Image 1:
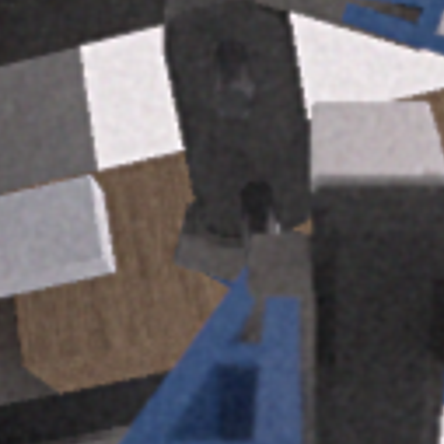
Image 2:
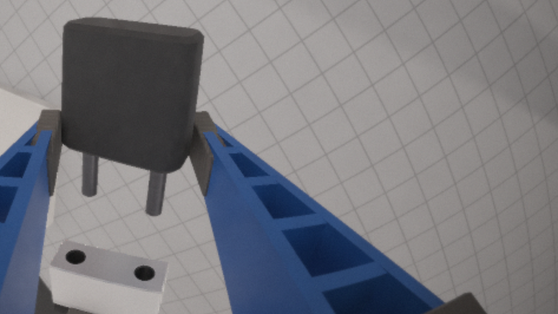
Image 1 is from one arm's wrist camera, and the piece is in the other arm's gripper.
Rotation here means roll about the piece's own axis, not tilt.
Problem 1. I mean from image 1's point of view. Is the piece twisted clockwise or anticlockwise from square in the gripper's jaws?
Anticlockwise

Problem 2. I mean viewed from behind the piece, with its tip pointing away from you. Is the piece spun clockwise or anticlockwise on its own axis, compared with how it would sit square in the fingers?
Clockwise

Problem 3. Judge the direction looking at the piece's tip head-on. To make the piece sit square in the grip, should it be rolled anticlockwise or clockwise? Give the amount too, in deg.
Clockwise, 26 degrees

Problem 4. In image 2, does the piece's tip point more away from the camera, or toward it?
Away

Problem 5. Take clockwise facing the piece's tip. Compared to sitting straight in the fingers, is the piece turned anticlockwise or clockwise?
Anticlockwise
